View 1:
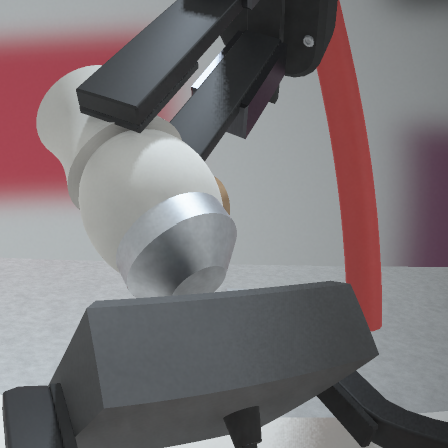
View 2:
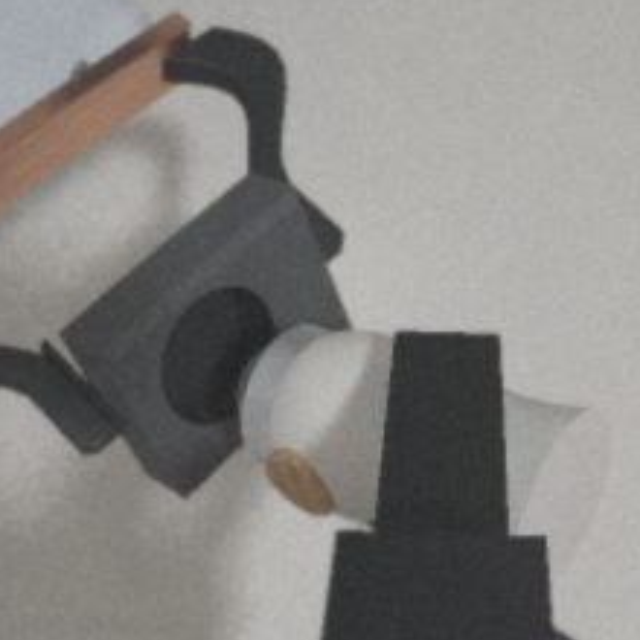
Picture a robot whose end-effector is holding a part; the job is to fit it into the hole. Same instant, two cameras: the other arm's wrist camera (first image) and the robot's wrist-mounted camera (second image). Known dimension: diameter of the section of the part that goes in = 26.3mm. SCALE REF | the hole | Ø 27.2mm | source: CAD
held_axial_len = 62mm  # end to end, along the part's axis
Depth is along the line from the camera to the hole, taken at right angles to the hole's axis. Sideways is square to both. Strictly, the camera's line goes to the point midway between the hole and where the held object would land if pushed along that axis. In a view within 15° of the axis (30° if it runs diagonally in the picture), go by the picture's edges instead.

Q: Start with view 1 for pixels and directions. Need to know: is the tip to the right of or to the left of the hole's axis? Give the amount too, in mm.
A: 1.1 mm left

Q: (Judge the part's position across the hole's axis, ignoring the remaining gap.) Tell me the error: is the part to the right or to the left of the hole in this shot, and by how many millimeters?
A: To the left, 1.1 millimeters

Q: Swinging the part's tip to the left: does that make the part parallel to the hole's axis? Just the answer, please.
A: yes

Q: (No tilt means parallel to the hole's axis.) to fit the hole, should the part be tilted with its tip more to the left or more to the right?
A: left

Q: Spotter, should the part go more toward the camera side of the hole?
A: Yes

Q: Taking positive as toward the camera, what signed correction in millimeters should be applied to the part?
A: +1.9 mm

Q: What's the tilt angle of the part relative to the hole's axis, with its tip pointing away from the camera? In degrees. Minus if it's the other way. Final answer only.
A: -1
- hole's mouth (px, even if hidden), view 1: [218, 330]
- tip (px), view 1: [199, 286]
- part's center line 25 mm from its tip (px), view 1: [148, 202]
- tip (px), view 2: [260, 383]
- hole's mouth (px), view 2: [220, 356]
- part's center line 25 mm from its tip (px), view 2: [371, 427]
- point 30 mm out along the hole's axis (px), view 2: [328, 408]
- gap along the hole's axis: 10.7 mm
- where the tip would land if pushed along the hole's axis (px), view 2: [224, 365]
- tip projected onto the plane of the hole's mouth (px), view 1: [214, 335]

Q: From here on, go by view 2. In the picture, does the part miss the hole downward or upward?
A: It misses downward in the picture.

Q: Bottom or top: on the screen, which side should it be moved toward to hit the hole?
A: top
